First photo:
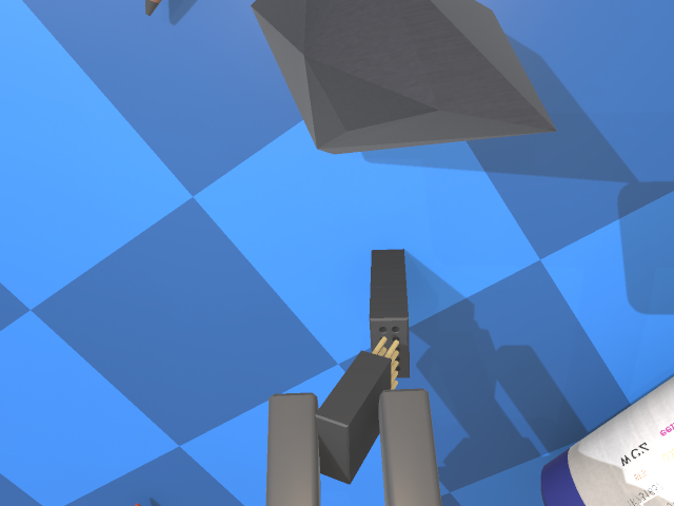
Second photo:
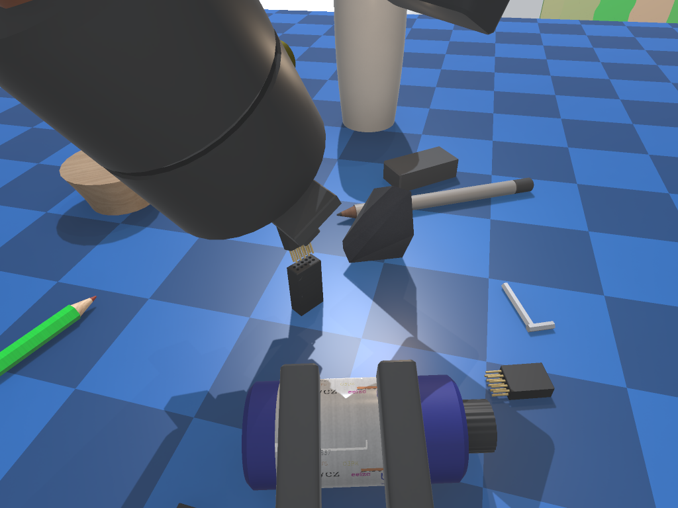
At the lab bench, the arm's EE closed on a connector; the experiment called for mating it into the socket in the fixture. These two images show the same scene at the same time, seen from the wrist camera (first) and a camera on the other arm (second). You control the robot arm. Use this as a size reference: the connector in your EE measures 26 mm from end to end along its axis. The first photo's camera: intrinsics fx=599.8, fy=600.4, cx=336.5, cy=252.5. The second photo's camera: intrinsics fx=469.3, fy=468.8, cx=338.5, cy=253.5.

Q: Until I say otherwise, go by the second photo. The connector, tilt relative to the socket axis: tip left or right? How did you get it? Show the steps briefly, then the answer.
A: Tip at [303, 257]
10 mm back along its center line: [297, 238]
If it were straight, that would be at [302, 241]
The difference has a component of 4.6 px left
At about 2.1 px/mm, that's 4.6 / 2.1 = 2.2 mm
Its tail end leans asin(2.2 / 10) = 13° that way, so its tip points right
Final answer: right

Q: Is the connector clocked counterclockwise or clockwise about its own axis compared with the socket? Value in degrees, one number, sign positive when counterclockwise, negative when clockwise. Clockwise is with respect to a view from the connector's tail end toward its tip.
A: -3

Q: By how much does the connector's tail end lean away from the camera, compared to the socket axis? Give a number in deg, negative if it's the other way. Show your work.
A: If it were straight, the connector would be seen about 51° from end-on
It's seen about 70° from end-on
Its tail end leans 70 - 51 = 19° away from the camera, so its tip points toward the camera
Final answer: 19

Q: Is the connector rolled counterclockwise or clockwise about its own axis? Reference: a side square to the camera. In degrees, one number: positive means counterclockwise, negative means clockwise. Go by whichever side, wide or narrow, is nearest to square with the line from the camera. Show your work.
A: Across its tip, its midline runs from [294, 262] to [312, 252]
Square to the camera, that would run from [292, 261] to [314, 253]
So it's rolled about 28° counterclockwise
Final answer: 28
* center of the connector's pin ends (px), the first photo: [390, 360]
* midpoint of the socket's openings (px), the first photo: [390, 350]
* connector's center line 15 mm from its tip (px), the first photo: [359, 409]
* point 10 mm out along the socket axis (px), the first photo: [390, 382]
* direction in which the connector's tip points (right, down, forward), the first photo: [0.45, -0.45, 0.78]
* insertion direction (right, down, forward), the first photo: [0.07, -0.48, 0.87]
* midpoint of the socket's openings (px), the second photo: [303, 263]
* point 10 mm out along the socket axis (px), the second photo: [302, 247]
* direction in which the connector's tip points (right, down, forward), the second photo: [0.28, 0.89, 0.35]
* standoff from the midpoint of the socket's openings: 3.7 mm
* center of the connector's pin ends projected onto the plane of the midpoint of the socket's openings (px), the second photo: [304, 263]
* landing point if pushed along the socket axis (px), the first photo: [390, 349]
